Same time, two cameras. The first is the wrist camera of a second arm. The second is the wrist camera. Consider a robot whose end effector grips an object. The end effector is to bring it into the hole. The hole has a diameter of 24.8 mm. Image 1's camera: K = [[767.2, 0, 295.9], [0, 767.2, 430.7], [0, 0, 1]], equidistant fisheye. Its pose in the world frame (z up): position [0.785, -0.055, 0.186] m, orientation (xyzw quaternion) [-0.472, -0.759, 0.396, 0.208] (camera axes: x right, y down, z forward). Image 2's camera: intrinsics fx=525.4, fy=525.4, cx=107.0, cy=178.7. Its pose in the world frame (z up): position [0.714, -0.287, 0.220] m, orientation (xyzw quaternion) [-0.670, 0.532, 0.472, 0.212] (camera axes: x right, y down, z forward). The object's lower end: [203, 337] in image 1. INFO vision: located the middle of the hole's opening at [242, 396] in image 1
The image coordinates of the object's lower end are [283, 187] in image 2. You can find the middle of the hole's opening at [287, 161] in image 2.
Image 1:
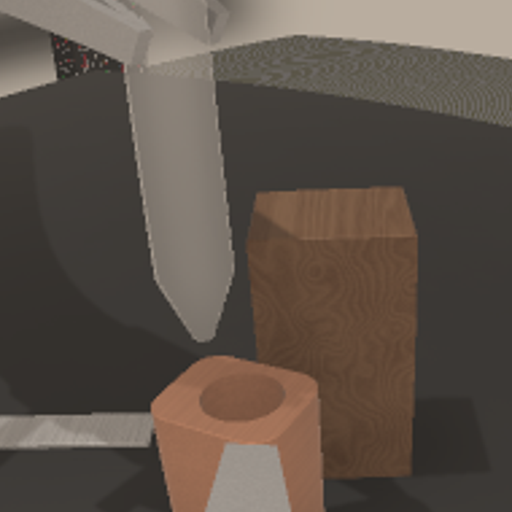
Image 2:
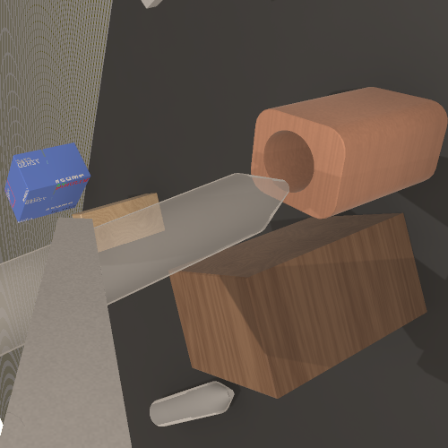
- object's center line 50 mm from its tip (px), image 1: [180, 166]
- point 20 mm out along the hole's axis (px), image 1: [234, 335]
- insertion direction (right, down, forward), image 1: [0.06, 0.80, 0.60]
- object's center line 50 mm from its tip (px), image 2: [175, 233]
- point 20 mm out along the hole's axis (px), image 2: [249, 172]
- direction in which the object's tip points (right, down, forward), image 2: [0.83, -0.28, 0.48]
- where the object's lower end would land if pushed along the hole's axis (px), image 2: [312, 177]
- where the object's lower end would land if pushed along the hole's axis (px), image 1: [210, 383]
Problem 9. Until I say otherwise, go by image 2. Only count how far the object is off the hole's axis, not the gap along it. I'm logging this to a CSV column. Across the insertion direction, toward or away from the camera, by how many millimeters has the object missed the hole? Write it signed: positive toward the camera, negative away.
9.1
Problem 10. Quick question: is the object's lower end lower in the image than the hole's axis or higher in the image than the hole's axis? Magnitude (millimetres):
lower, 8.6 mm
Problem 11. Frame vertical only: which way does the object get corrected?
Toward the top
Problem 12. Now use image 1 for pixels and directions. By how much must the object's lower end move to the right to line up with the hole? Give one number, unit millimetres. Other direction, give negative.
8.6
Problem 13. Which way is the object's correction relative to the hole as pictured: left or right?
Right
